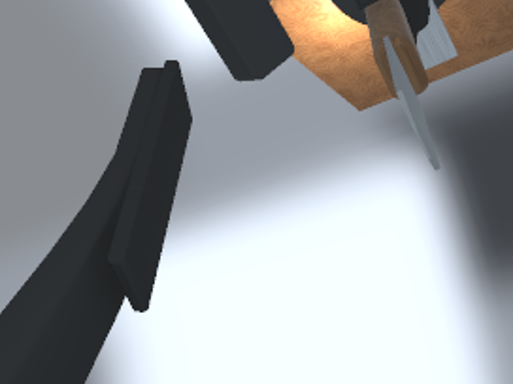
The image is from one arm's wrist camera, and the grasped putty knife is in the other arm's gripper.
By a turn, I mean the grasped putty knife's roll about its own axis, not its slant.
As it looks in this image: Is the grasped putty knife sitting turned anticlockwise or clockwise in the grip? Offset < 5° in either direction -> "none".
none

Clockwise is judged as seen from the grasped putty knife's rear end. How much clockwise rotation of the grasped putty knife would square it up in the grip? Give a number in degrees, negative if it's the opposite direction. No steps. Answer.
1

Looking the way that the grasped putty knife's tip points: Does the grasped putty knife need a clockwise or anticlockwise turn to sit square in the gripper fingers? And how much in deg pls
1° clockwise
